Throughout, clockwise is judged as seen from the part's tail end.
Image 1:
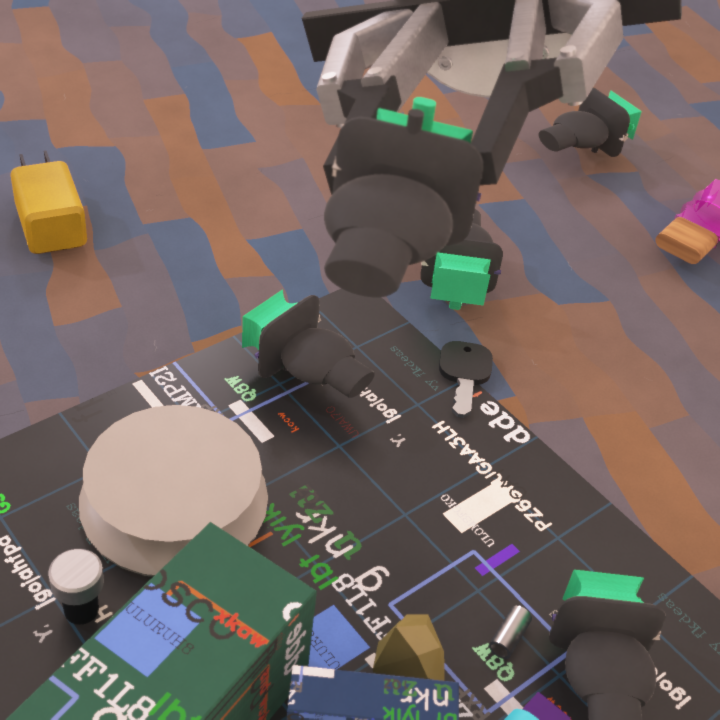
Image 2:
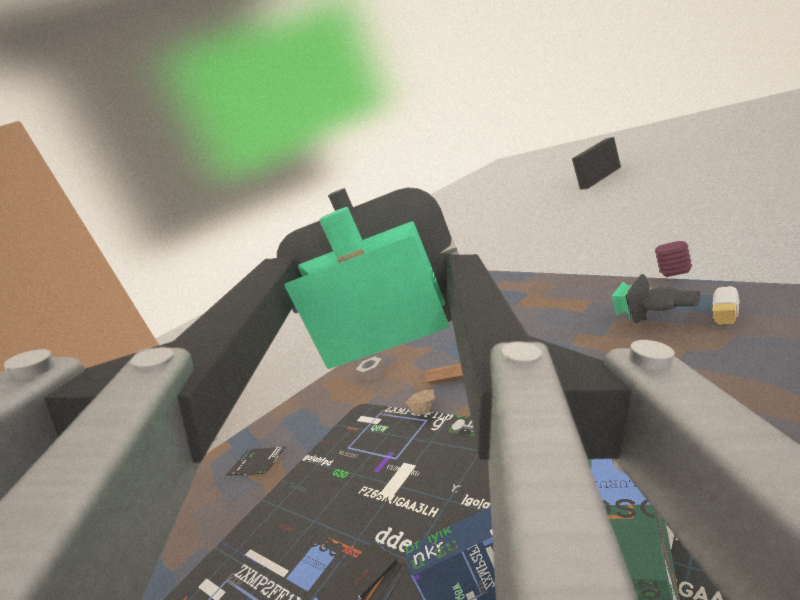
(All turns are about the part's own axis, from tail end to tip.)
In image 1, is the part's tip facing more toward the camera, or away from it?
Toward
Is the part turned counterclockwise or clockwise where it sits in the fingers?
Counterclockwise
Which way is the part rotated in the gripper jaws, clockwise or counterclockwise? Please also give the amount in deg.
20° counterclockwise
